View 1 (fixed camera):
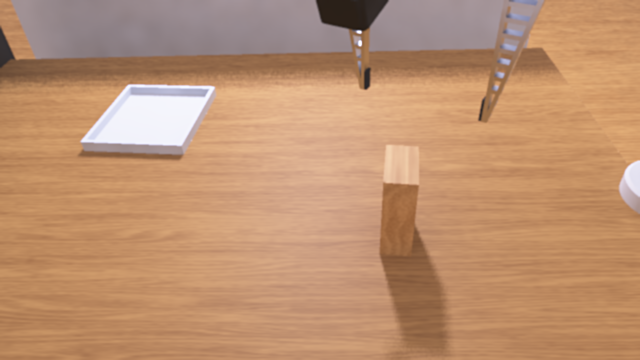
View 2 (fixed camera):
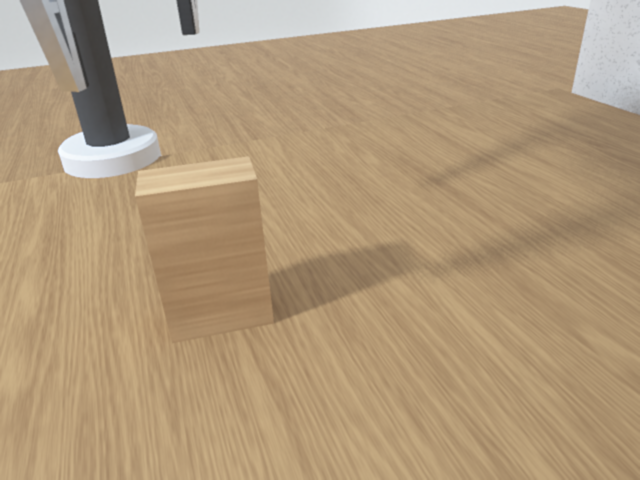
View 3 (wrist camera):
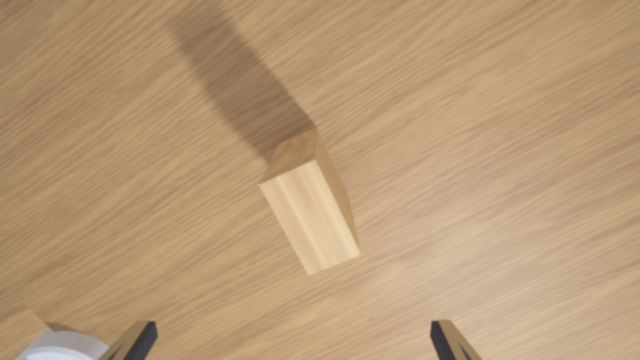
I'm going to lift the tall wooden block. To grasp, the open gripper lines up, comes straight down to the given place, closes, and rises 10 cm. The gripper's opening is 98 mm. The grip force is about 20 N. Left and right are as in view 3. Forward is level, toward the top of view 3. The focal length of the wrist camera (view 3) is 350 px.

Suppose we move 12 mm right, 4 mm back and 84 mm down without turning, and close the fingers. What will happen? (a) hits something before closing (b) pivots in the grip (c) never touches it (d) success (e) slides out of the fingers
d

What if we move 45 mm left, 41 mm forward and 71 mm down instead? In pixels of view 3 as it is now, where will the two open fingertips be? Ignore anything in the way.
(119, 163) and (309, 163)

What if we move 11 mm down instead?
(169, 308) and (421, 307)

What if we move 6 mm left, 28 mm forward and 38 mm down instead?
(172, 214) and (397, 214)

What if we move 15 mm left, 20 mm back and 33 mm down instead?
(162, 312) and (371, 312)

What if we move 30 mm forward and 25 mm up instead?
(98, 303) and (469, 302)

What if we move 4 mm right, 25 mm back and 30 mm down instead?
(201, 326) and (413, 325)
